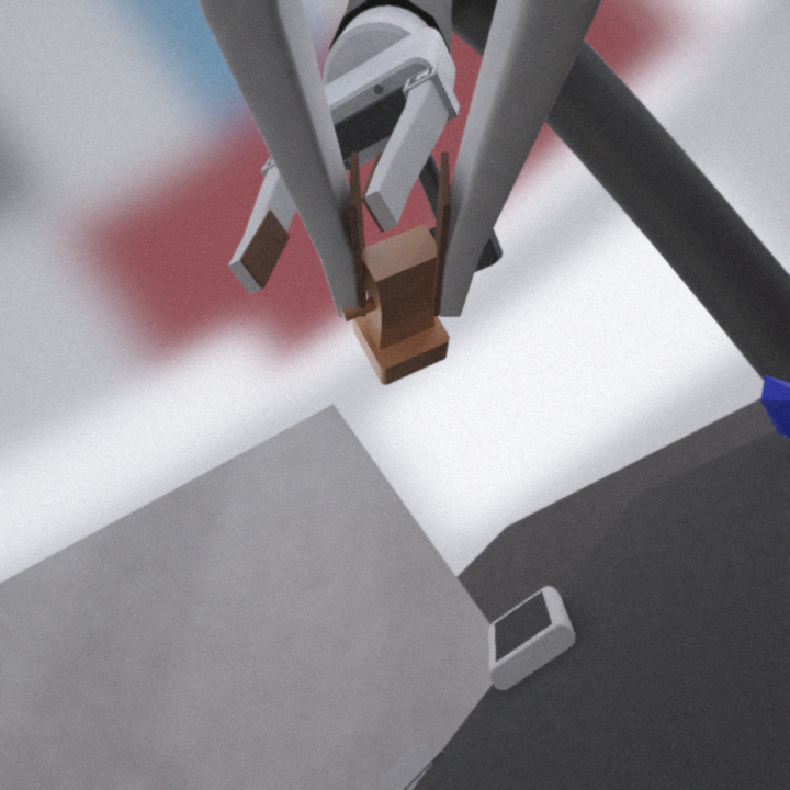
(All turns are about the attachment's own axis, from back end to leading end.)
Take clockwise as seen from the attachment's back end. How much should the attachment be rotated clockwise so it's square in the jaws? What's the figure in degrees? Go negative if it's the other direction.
+26

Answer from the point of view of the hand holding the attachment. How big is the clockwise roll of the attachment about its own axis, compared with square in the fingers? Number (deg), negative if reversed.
-26

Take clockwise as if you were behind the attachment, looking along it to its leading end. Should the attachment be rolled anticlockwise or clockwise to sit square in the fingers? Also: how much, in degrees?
Clockwise, 26°
